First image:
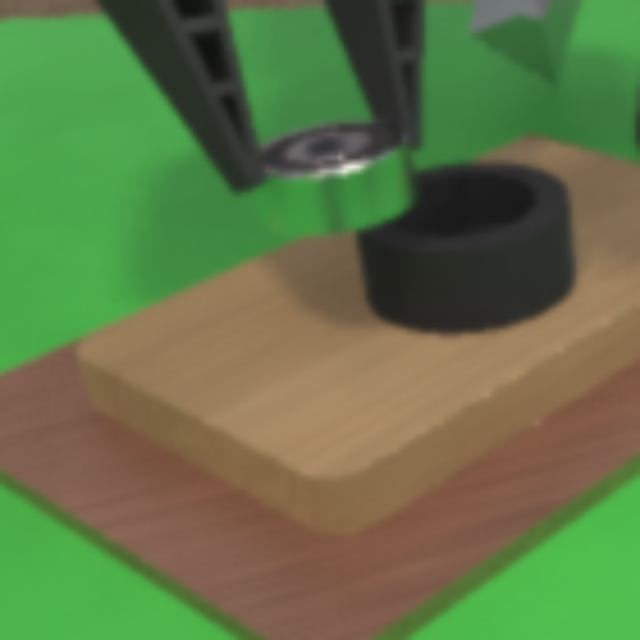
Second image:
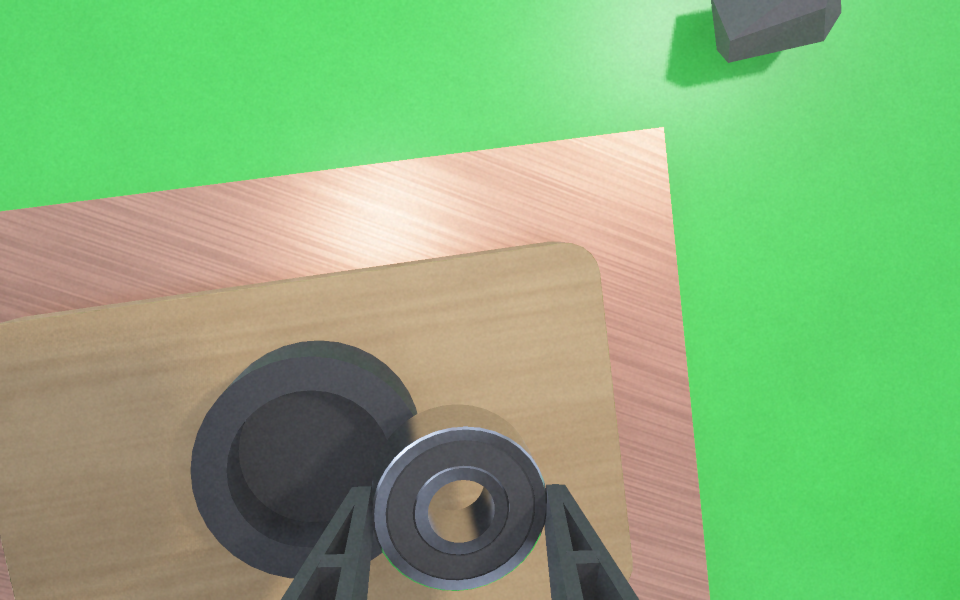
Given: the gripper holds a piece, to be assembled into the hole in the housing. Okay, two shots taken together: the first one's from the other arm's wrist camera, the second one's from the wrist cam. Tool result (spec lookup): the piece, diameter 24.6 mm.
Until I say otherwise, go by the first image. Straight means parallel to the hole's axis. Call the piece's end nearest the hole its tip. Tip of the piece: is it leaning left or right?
Right.
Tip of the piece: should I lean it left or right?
Left.
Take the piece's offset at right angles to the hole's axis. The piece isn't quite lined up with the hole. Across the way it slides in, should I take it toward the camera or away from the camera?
away
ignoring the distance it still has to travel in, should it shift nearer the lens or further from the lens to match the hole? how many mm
further from the lens, 10.7 mm
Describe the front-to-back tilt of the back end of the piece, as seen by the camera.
Leaning away from the camera
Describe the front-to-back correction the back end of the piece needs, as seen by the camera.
Leaning toward the camera
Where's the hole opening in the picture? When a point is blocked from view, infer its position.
(461, 203)
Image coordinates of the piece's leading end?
(340, 204)
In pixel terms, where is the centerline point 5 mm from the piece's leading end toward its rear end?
(333, 174)
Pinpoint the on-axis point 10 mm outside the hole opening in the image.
(454, 147)
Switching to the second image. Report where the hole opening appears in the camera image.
(310, 469)
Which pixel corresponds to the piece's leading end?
(453, 481)
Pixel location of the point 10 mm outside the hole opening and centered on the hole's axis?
(303, 493)
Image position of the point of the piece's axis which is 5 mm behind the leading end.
(457, 496)
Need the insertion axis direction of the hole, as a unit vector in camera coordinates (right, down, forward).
[-0.13, -0.11, 0.98]
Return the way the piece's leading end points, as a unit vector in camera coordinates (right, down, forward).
[-0.14, -0.19, 0.97]
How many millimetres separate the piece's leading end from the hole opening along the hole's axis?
7.2 mm
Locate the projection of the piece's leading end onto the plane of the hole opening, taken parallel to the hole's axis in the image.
(449, 465)
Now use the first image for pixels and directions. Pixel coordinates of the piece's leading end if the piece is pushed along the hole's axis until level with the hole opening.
(348, 246)
